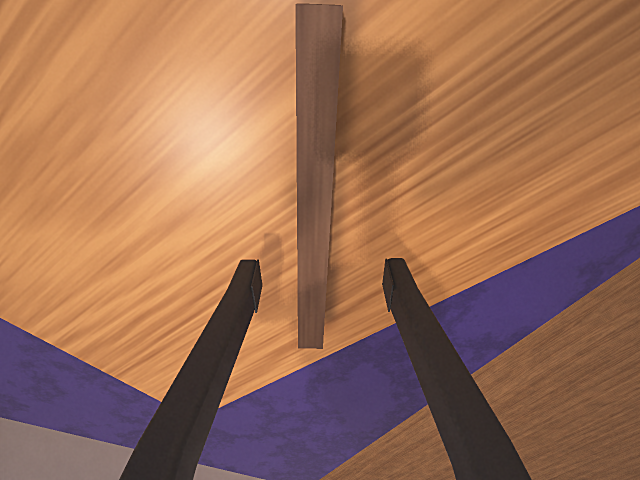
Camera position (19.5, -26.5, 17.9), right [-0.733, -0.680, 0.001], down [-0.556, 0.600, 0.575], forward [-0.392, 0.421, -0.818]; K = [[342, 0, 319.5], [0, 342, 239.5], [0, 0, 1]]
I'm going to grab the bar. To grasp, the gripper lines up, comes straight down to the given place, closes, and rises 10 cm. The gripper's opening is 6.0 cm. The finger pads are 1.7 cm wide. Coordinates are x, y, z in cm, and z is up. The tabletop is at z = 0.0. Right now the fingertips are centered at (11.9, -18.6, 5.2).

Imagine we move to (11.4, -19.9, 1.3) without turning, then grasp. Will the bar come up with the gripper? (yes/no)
yes

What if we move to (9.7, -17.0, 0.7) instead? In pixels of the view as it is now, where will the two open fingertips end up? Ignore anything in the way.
(283, 258) and (377, 257)

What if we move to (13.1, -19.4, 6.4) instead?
(246, 265) and (384, 264)

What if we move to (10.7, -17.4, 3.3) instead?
(270, 274) and (377, 273)

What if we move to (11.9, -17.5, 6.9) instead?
(241, 310) and (372, 309)

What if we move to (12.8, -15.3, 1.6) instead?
(224, 257) and (324, 256)

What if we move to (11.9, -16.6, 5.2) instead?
(237, 294) and (354, 293)

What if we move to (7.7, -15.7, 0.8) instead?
(294, 286) and (382, 285)

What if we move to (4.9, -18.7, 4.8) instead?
(360, 330) and (464, 329)
